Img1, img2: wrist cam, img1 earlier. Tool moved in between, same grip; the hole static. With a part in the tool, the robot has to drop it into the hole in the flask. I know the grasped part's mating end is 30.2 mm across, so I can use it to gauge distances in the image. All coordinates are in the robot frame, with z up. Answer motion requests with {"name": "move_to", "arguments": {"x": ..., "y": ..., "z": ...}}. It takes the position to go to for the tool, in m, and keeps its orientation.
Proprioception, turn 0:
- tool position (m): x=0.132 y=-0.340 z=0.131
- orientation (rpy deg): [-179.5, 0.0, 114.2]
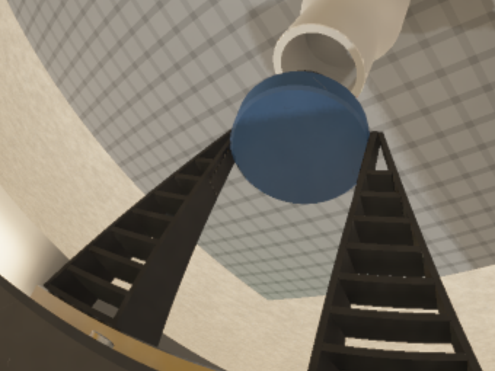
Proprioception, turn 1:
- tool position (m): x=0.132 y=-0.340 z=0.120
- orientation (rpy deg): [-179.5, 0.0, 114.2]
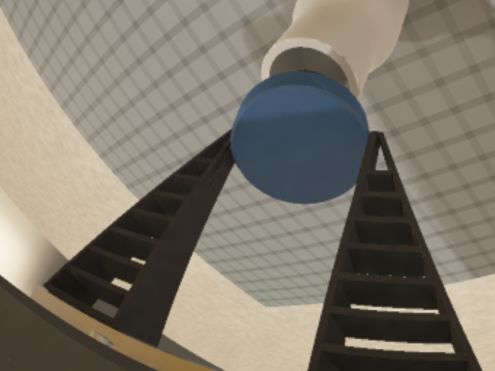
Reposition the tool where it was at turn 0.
{"name": "move_to", "arguments": {"x": 0.132, "y": -0.340, "z": 0.131}}
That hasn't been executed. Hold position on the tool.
{"name": "move_to", "arguments": {"x": 0.132, "y": -0.340, "z": 0.120}}
